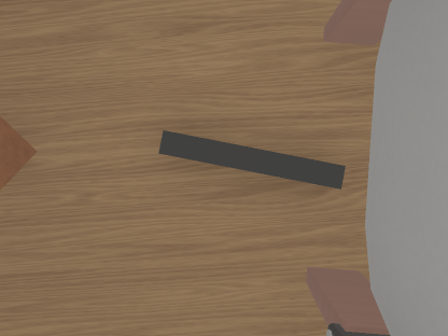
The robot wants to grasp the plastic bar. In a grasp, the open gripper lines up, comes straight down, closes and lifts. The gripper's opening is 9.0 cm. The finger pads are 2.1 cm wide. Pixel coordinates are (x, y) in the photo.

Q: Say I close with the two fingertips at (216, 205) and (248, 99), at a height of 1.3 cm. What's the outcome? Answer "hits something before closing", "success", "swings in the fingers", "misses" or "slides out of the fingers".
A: success
